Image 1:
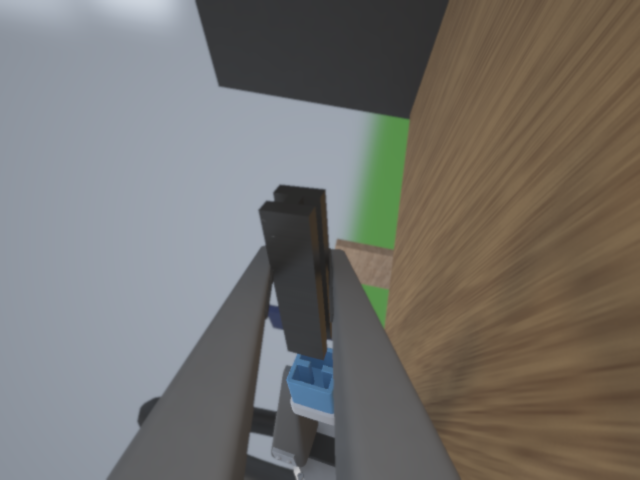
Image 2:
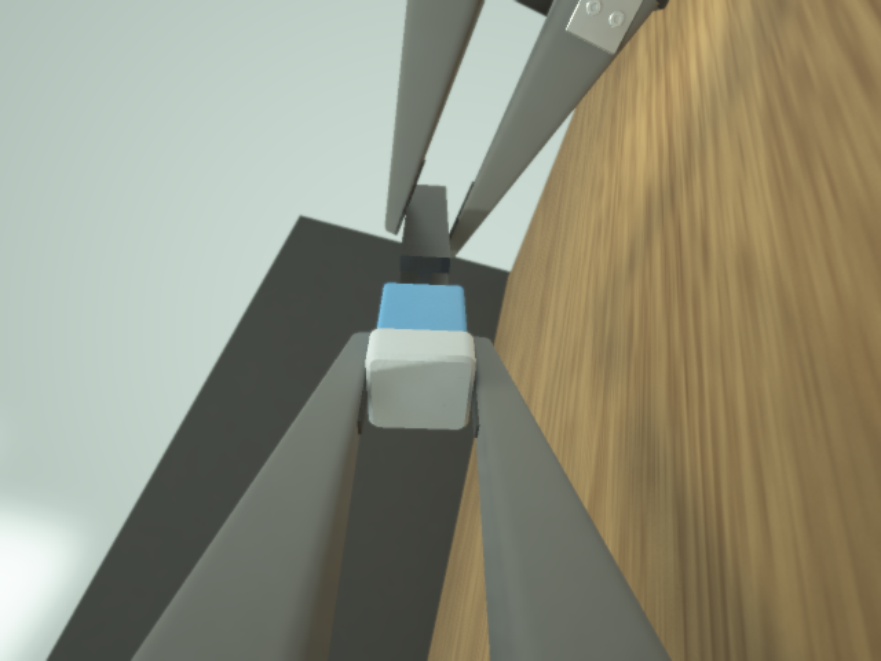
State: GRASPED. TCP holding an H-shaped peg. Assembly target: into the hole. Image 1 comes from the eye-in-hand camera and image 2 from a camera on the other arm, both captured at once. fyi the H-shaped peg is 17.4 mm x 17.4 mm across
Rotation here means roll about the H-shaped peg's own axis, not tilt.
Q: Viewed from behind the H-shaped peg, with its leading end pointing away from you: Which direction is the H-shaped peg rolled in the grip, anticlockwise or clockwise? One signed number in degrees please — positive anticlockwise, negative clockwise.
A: -19

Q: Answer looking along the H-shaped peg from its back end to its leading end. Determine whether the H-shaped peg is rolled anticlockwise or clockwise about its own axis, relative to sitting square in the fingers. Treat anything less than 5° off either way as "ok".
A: clockwise

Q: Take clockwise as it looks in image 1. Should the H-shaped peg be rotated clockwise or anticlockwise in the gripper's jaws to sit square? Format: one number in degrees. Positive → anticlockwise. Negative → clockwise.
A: 19
